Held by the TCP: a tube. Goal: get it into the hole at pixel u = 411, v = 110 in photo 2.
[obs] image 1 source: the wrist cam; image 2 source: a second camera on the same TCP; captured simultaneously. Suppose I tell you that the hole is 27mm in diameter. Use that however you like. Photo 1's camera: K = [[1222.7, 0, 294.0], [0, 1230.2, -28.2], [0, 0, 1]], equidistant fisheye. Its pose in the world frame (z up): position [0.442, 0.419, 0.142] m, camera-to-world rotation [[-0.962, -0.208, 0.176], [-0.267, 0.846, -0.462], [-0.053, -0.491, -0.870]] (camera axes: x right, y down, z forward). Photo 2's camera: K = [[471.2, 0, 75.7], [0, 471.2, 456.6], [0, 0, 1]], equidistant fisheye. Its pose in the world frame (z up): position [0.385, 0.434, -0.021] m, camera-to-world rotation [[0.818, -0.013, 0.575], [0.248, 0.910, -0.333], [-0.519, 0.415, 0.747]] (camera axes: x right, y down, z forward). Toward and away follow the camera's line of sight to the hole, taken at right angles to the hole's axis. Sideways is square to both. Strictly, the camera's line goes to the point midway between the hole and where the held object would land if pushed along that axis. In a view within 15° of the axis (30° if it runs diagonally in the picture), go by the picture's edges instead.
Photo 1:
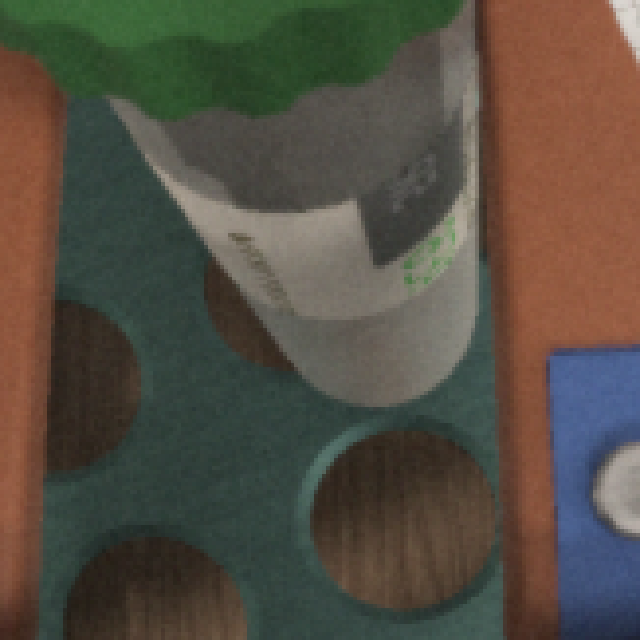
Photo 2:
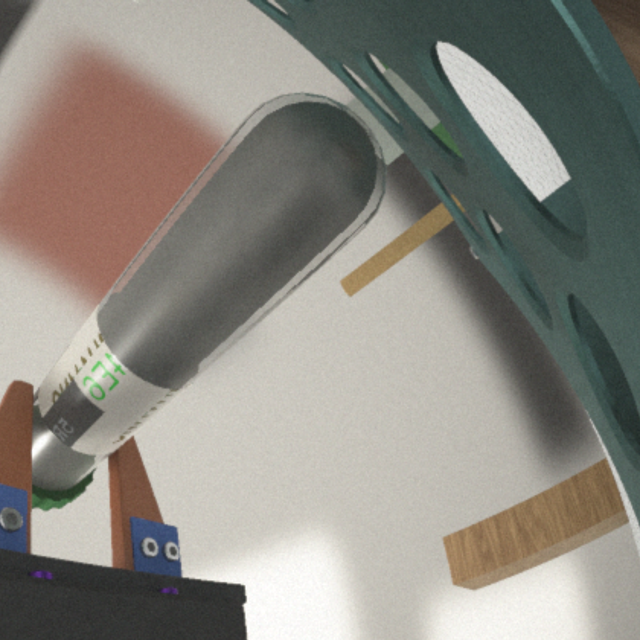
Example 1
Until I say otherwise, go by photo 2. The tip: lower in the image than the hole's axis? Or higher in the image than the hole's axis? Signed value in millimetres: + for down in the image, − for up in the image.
-4.8
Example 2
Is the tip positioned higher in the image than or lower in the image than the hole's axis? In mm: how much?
4.8 mm higher
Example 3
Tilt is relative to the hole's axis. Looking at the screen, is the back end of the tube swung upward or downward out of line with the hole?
downward
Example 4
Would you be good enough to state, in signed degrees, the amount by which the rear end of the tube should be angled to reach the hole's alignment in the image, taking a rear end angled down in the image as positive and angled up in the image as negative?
-4°
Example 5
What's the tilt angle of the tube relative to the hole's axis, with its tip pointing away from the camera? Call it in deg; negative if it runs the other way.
-3
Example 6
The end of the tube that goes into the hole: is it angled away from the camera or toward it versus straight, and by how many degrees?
Toward the camera, 3°
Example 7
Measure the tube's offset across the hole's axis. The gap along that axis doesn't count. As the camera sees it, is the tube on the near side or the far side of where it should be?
the near side
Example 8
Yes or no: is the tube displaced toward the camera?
Yes
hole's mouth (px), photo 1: [291, 281]
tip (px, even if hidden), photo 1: [382, 328]
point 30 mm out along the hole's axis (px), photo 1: [278, 221]
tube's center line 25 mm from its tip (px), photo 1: [368, 283]
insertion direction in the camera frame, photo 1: [0.05, 0.49, 0.87]
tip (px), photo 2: [358, 117]
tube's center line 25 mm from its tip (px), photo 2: [263, 216]
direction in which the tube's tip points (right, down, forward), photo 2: [0.44, -0.43, -0.79]
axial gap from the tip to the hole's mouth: 10.7 mm
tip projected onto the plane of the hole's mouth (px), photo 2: [403, 78]
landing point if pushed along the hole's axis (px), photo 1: [381, 344]
